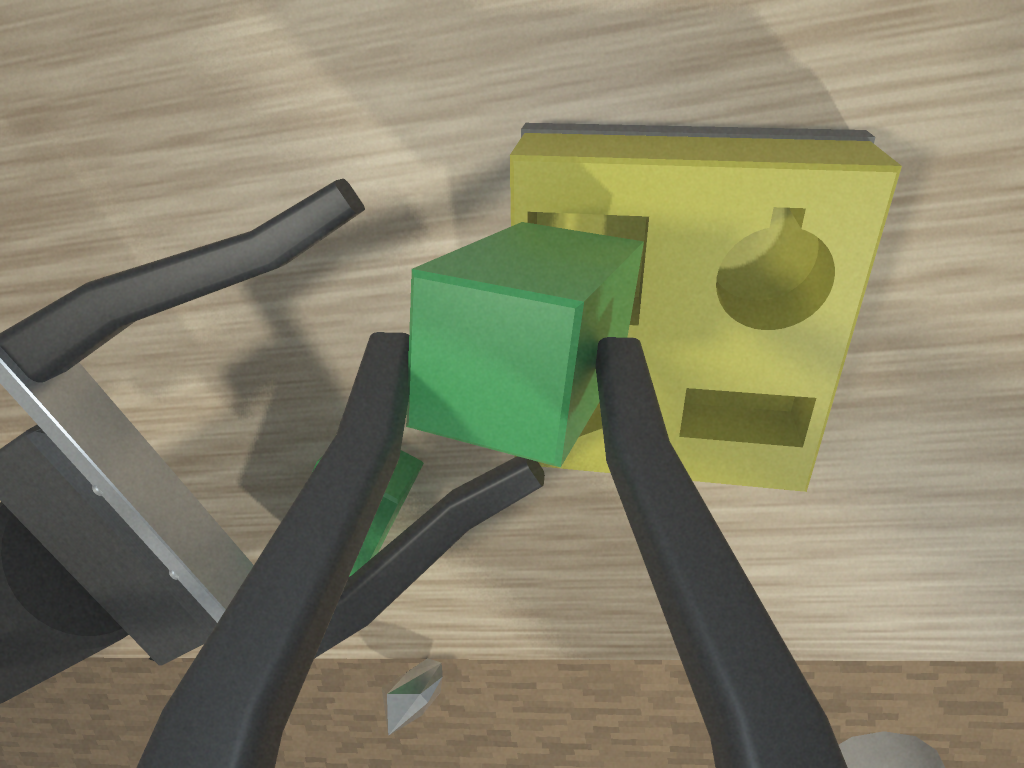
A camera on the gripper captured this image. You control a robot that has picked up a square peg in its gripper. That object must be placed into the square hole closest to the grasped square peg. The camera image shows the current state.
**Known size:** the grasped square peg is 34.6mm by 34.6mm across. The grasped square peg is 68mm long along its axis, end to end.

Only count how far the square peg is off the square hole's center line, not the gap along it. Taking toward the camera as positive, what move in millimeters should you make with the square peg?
1 mm
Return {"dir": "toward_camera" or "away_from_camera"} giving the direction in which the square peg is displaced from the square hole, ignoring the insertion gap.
{"dir": "away_from_camera"}
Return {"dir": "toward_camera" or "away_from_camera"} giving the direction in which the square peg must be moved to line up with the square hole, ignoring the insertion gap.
{"dir": "toward_camera"}
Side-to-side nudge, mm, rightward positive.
2 mm
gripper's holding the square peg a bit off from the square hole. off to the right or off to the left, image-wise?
to the left
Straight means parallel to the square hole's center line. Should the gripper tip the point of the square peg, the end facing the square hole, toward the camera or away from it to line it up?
Toward the camera
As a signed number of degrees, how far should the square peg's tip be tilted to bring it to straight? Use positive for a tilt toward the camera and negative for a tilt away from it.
+9°
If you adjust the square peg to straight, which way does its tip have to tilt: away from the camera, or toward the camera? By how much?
Toward the camera, 9 degrees
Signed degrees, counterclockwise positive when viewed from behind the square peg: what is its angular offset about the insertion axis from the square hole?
-4
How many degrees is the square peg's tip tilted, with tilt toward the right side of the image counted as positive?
12°
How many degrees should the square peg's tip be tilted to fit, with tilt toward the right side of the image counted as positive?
-12°
